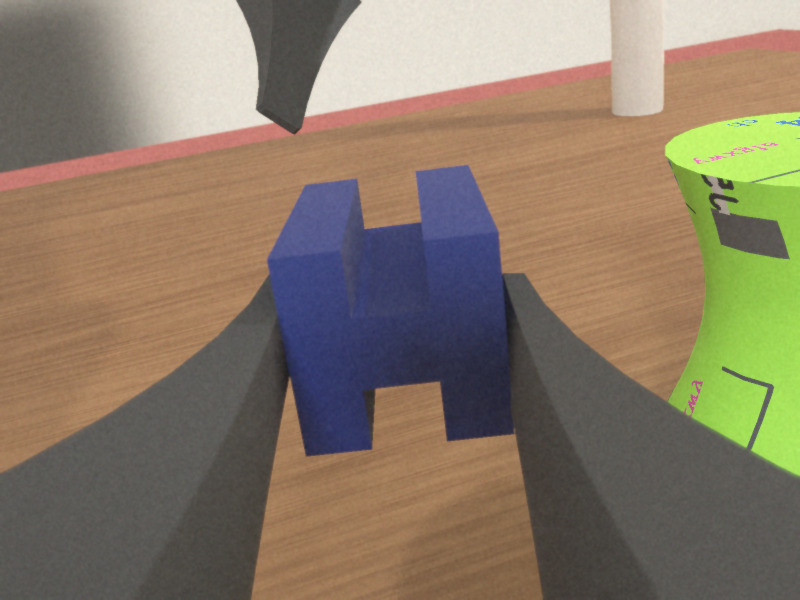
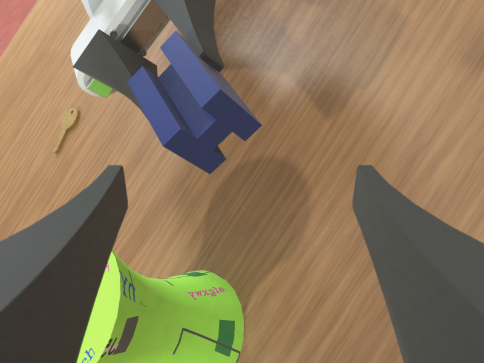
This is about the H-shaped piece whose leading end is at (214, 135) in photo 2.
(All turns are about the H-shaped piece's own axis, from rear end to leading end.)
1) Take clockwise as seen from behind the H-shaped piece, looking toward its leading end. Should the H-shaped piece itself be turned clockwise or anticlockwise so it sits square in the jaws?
clockwise
